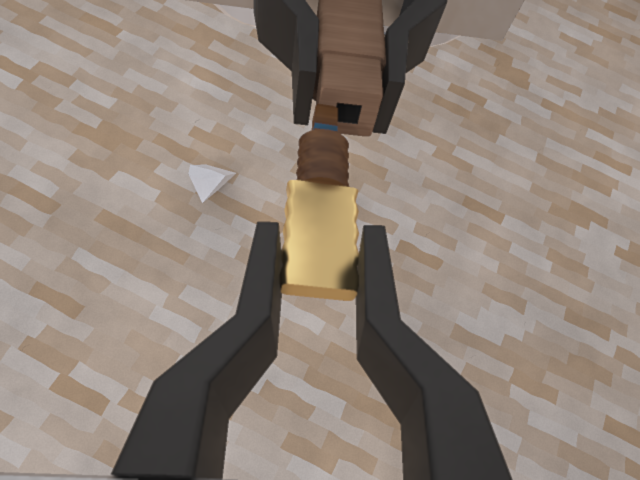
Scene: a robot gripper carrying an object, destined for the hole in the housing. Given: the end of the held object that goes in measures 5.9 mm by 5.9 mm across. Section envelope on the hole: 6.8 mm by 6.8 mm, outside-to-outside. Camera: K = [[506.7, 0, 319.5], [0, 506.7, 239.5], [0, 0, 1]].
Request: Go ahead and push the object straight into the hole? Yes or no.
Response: No. Twist the object 3 deg counterclockwise, as seen from its back end. Shift the object 6 mm right and 1 mm to the far side. Then slide it straight in.
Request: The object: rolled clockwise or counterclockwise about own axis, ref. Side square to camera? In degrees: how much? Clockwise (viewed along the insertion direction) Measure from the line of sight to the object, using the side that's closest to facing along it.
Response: clockwise, 9 deg
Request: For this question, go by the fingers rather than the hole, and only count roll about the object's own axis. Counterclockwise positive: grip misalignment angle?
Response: -9°
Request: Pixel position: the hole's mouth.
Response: (347, 113)
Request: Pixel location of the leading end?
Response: (324, 110)
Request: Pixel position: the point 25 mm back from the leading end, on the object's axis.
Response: (322, 181)
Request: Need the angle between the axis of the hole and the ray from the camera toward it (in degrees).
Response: 43 deg
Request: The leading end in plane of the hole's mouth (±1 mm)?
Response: yes
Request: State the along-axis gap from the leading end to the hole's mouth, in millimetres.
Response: 0 mm
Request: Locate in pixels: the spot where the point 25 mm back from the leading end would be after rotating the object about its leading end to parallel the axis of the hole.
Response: (322, 181)
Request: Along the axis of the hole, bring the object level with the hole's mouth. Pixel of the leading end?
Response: (324, 110)
